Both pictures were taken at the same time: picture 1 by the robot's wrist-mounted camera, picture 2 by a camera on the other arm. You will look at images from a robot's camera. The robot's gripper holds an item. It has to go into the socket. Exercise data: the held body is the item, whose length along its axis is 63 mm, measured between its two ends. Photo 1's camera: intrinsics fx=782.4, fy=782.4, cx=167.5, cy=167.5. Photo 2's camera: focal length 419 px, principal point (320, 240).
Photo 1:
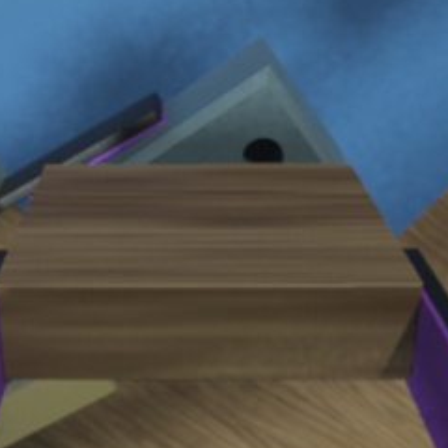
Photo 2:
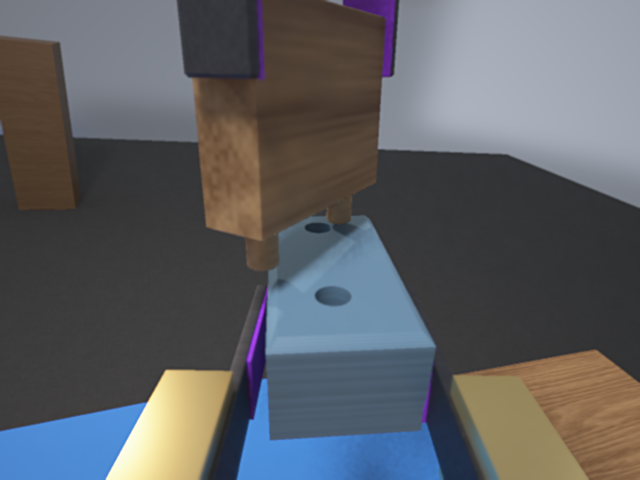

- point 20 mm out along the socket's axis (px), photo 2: (326, 191)
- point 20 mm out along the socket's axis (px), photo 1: (184, 247)

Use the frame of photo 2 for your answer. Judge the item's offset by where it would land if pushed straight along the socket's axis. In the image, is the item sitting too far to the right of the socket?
No

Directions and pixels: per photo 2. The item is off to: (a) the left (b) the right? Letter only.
a
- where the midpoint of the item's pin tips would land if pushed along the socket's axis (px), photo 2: (306, 247)
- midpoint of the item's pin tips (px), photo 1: (195, 179)
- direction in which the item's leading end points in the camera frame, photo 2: [-0.01, 0.93, 0.37]
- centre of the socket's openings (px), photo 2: (324, 256)

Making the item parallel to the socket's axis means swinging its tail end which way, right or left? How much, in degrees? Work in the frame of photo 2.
right, 1°

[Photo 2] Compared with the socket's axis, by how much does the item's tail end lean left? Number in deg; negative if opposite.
1

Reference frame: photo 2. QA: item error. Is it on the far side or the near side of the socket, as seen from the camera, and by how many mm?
Far side, 5.6 mm
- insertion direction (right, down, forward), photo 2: [-0.02, 0.90, 0.43]
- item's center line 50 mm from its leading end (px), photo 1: (204, 291)

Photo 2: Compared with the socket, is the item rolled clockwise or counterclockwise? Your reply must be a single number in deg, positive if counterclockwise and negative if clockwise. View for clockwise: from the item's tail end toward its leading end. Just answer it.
-36
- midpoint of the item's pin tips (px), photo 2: (306, 240)
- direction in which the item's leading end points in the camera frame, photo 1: [0.01, -0.36, 0.93]

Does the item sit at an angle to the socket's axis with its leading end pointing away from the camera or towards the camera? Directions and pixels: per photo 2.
towards
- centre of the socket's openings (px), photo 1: (187, 204)
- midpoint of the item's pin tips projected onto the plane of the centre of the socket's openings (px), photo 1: (196, 174)
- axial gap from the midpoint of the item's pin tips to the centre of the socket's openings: 2.6 mm
